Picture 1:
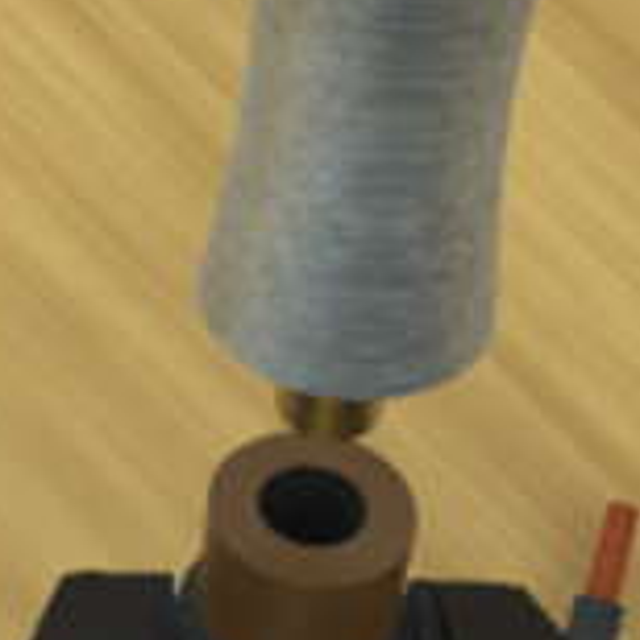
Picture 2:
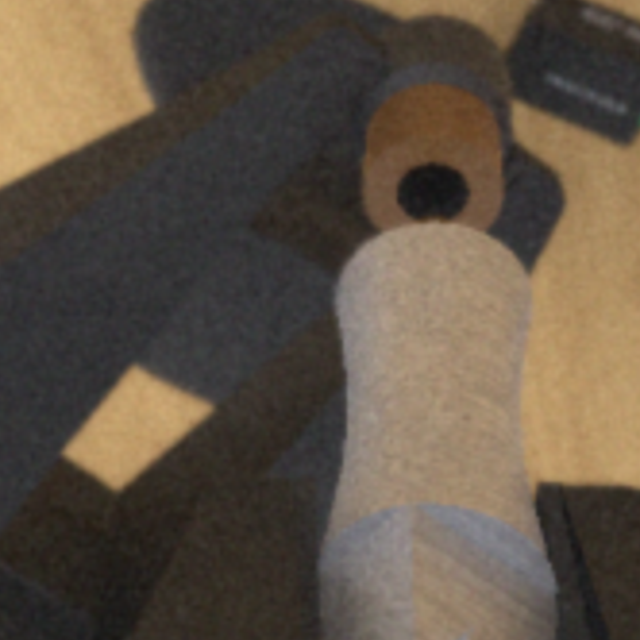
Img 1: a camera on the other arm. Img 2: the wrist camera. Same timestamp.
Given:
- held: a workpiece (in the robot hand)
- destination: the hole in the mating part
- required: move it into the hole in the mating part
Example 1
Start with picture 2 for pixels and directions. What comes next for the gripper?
It's lined up and straight, so push it straight in.

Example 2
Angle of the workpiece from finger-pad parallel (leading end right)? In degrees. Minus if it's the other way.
+6
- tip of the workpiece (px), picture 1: (328, 404)
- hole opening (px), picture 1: (312, 505)
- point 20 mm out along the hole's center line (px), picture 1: (349, 271)
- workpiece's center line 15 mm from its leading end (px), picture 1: (357, 214)
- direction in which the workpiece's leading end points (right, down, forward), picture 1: [0.01, 0.74, 0.67]
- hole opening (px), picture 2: (432, 193)
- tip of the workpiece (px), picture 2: (433, 245)
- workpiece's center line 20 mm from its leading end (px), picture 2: (433, 381)
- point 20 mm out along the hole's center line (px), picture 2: (433, 316)
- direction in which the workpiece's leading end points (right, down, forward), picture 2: [0.16, -0.55, 0.82]
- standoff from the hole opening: 9.2 mm
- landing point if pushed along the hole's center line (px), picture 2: (433, 193)
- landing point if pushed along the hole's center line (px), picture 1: (312, 504)
